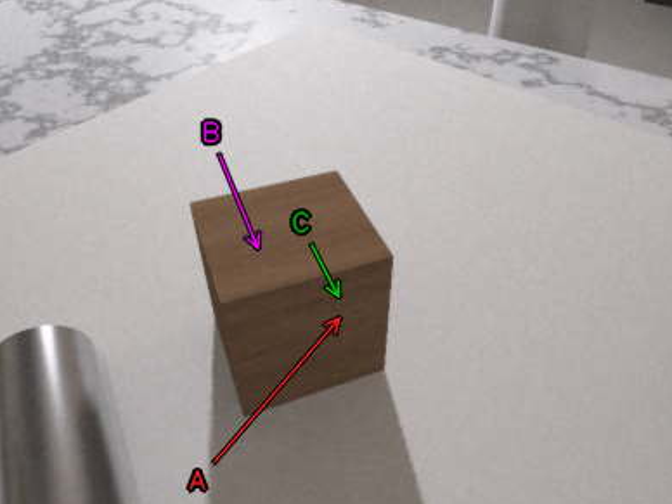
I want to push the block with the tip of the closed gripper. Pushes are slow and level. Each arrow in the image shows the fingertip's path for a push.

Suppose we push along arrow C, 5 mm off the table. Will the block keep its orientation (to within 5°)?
No
